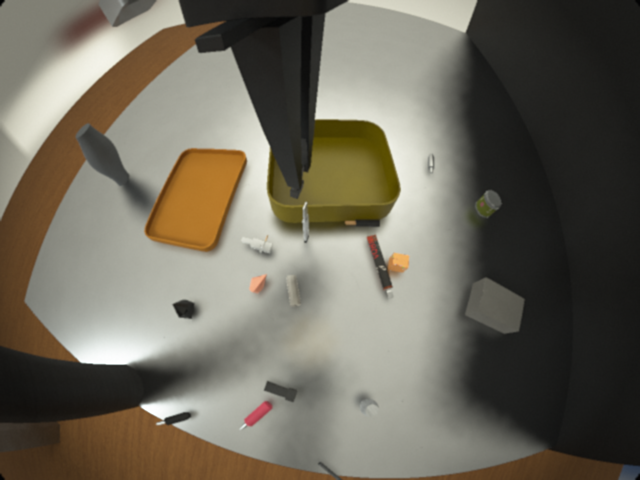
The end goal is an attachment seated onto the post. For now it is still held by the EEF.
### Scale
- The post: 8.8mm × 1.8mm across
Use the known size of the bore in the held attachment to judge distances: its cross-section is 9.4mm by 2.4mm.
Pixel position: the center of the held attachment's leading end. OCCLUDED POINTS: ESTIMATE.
(296, 191)
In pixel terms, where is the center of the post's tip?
(305, 205)
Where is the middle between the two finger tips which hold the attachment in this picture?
(299, 177)
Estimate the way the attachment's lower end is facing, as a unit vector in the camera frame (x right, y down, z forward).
[-0.13, 0.32, 0.94]
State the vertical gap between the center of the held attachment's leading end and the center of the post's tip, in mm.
26.8
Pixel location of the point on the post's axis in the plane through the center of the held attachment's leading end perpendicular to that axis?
(304, 189)
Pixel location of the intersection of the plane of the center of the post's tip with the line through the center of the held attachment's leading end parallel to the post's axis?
(298, 207)
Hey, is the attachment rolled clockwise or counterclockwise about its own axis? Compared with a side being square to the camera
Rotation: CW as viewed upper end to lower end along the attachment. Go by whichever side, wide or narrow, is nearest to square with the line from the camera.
clockwise
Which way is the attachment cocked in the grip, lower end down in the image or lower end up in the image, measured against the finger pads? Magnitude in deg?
Hard to tell from this view: probably between 36.0° up and 18.0° down. A closer look or another angle would help.
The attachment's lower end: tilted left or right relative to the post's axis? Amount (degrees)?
Can't tell exactly from this view: probably between 18.0° left and 13.0° right. A closer look or another angle would help.
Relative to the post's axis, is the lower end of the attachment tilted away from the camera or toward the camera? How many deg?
Hard to tell from this view: probably between 8.0° toward and 23.0° away. A closer look or another angle would help.
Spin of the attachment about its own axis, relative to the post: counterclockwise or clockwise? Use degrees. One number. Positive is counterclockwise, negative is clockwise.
0.0
